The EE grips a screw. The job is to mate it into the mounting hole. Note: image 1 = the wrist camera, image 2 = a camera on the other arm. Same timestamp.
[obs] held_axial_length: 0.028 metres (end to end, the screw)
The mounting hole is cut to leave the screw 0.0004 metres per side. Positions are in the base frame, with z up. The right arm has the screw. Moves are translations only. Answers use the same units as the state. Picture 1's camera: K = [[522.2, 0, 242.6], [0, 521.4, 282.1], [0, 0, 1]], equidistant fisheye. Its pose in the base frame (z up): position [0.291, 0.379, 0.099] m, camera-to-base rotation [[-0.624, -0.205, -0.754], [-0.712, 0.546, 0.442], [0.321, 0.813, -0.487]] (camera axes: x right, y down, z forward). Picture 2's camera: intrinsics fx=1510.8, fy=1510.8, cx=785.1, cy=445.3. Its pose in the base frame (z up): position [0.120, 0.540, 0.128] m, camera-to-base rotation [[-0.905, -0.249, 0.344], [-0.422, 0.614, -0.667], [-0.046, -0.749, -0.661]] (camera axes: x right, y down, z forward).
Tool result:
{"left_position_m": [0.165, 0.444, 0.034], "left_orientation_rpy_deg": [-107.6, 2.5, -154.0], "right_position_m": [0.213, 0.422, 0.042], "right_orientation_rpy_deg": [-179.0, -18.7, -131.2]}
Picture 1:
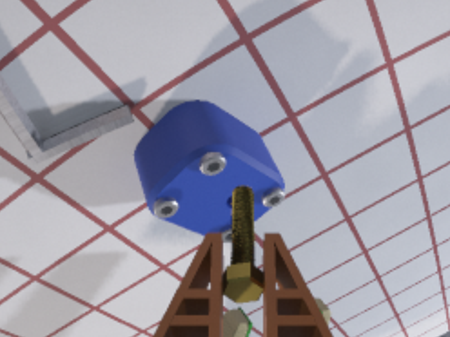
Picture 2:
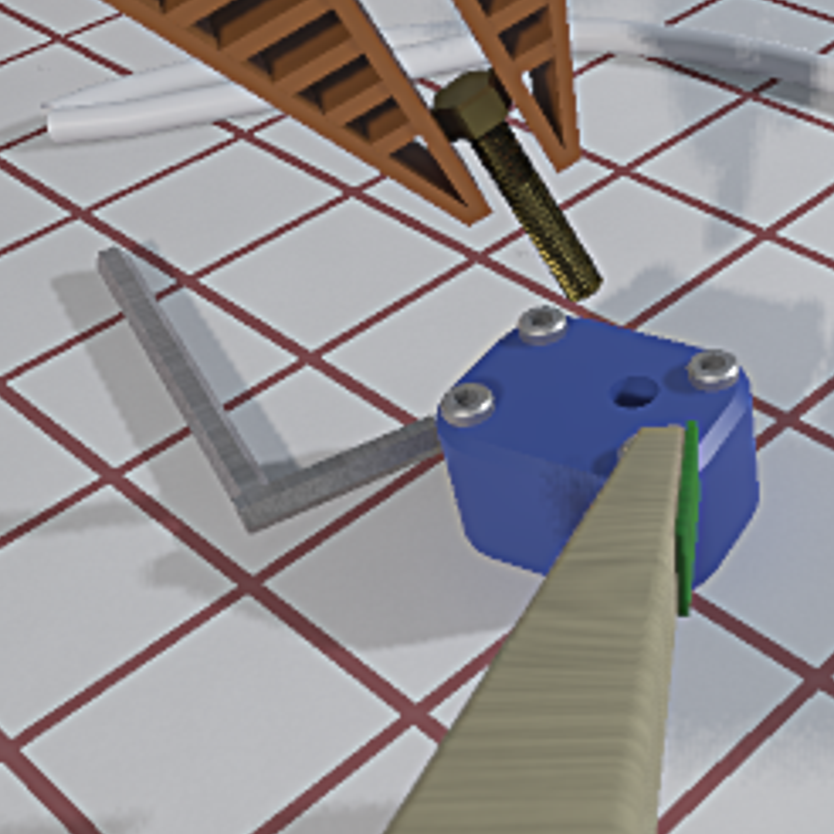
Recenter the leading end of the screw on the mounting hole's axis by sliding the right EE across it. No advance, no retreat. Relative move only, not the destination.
[-0.009, 0.007, 0.000]
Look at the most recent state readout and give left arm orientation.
[-107.6, 2.5, -154.0]
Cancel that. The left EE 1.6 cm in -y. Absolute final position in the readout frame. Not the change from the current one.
[0.165, 0.428, 0.034]
